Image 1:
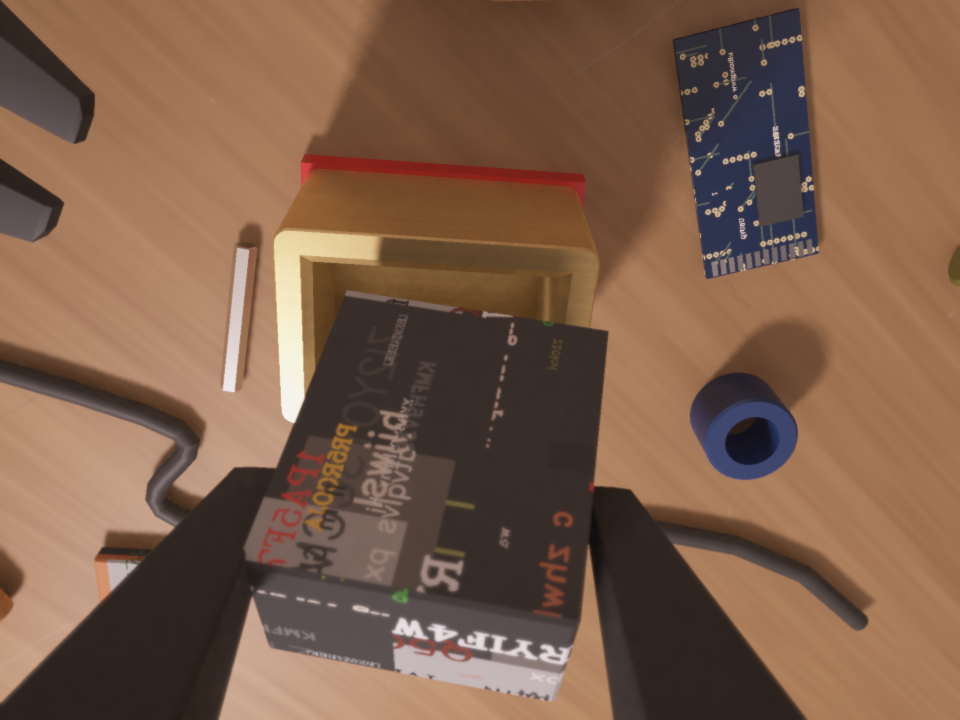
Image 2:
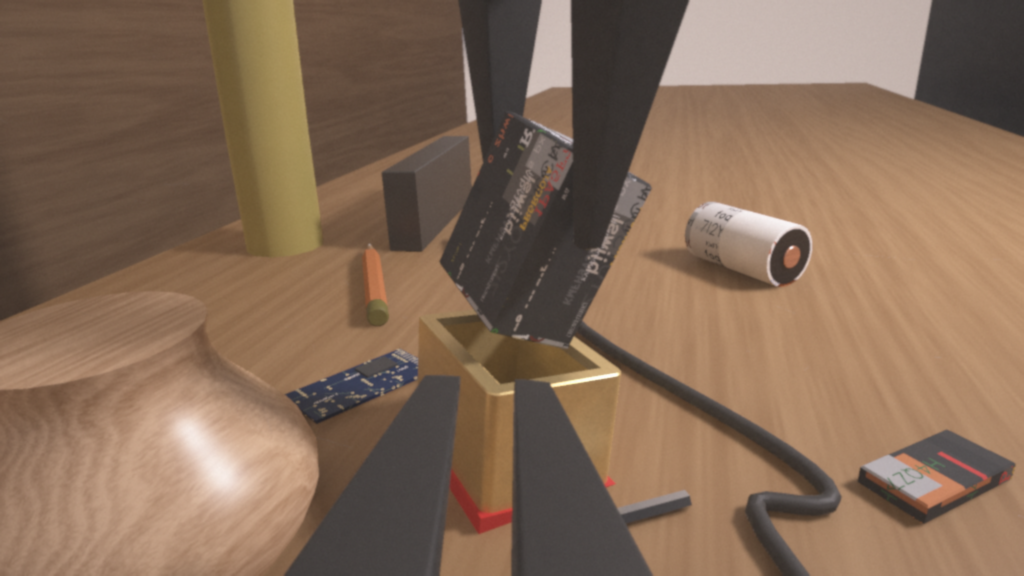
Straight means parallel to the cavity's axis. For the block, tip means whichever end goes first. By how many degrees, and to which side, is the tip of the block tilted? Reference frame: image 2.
21.0° to the left

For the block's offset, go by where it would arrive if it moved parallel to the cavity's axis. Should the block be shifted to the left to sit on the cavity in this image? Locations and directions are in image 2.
No

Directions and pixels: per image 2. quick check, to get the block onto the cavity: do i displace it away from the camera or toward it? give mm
toward the camera, 6 mm

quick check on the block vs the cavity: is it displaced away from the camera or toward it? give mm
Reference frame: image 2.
away from the camera, 6 mm

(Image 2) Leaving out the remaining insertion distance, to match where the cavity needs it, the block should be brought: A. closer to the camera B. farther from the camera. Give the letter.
A
